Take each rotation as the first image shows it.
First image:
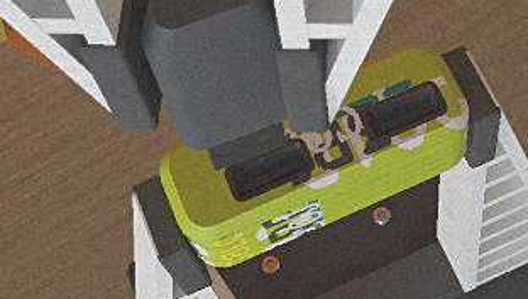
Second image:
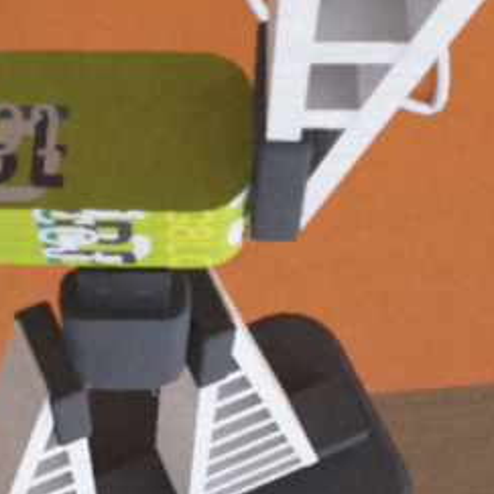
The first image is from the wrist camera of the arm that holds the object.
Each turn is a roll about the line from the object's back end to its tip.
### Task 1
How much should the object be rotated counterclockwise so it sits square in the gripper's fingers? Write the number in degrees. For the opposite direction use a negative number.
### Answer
-24
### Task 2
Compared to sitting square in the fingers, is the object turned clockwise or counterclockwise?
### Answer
Counterclockwise
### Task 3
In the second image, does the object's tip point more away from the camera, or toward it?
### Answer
Toward
